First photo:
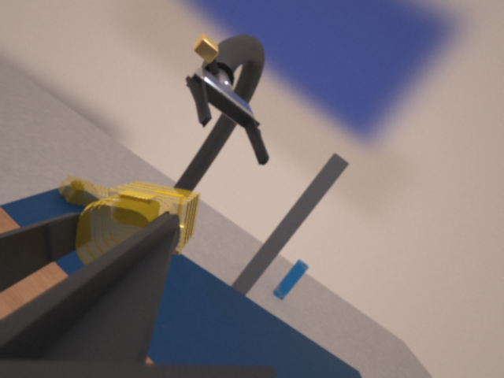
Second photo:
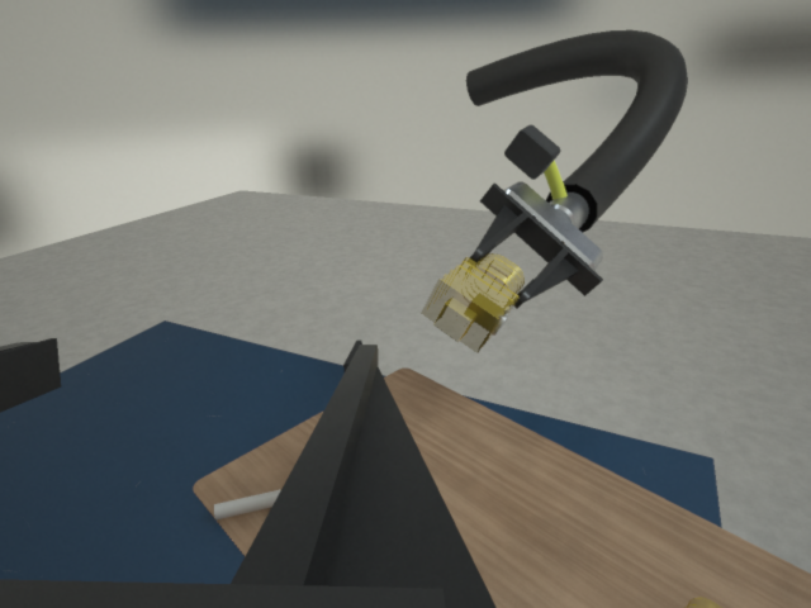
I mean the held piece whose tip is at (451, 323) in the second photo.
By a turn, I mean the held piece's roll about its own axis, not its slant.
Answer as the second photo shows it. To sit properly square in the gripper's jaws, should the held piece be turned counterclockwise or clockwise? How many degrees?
Clockwise, 10.6°
